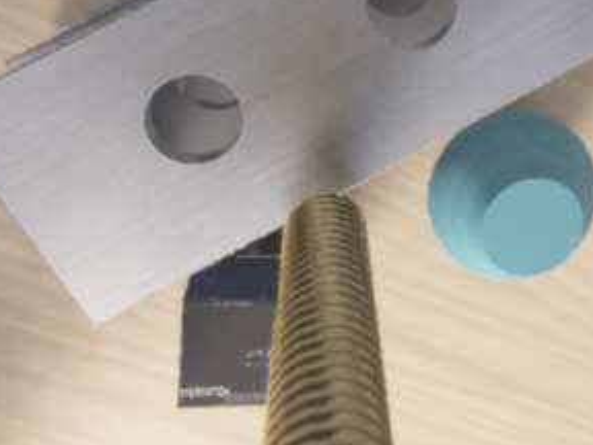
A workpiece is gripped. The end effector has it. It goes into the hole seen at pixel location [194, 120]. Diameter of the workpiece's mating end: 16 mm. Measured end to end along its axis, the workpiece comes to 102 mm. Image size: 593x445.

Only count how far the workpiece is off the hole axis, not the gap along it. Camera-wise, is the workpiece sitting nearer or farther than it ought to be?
farther
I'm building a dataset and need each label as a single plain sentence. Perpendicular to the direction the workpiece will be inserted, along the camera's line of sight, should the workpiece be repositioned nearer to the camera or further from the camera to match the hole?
It should be repositioned nearer to the camera.
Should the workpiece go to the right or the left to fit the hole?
It should go to the left.
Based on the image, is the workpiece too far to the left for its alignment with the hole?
No
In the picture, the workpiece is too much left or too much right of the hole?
Too much right
